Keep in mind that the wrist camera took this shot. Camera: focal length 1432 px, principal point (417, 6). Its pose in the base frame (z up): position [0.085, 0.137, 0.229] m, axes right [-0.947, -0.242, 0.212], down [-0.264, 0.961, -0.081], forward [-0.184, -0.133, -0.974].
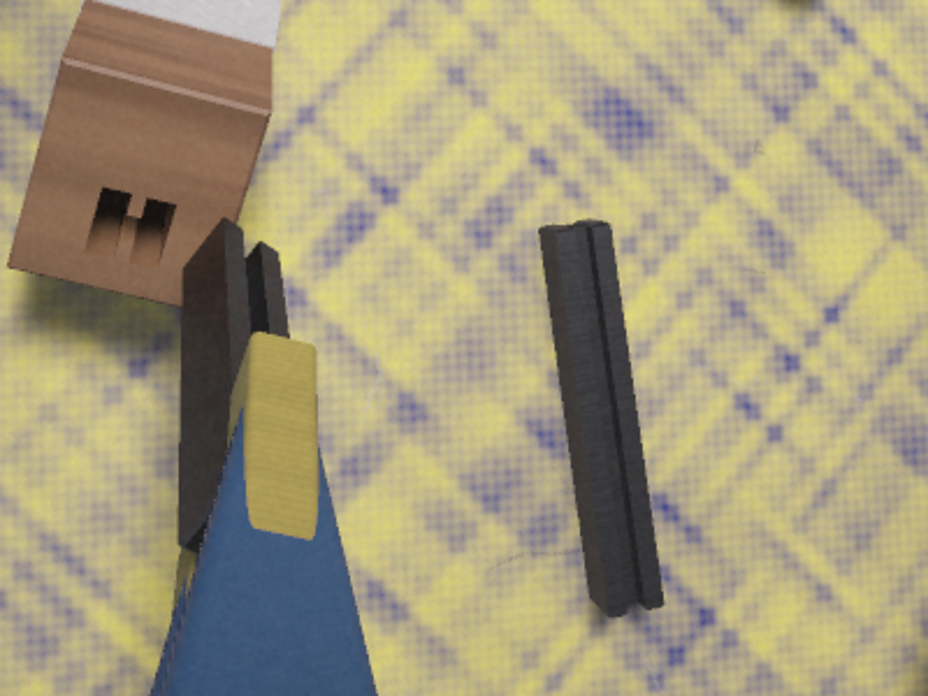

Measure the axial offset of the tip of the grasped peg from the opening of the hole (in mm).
1 mm
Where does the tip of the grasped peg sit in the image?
(230, 258)
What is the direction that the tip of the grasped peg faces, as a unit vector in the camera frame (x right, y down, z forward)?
[-0.15, -0.27, 0.95]
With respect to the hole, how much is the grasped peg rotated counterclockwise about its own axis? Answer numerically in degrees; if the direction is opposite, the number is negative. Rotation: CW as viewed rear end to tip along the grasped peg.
-21
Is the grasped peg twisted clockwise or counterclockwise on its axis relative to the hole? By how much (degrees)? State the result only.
Clockwise, 21°
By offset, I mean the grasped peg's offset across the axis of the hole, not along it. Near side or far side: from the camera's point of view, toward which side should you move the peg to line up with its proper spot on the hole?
Near side
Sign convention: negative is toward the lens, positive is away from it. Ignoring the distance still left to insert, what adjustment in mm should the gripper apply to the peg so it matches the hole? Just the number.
-2
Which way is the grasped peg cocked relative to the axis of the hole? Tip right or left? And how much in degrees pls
Left, 3°
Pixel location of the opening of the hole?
(130, 228)
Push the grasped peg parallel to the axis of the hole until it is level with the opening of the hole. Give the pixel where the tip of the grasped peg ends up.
(231, 254)
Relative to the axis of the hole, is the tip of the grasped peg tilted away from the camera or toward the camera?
Away
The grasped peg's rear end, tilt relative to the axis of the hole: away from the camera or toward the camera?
Toward
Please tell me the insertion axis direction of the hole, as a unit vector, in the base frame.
[0.00, -0.40, -0.92]
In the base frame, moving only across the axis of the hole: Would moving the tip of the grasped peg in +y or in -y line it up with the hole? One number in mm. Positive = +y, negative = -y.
0
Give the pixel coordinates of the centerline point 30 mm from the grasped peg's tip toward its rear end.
(236, 370)
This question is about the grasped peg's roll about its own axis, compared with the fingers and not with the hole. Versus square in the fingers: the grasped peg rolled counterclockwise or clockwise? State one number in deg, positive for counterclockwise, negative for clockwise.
-21
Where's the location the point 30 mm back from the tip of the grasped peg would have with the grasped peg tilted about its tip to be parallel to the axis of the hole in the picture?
(224, 380)
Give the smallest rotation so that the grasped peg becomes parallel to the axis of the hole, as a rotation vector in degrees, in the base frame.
[-3, 2, -1]
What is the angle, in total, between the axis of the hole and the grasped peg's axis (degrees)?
4°
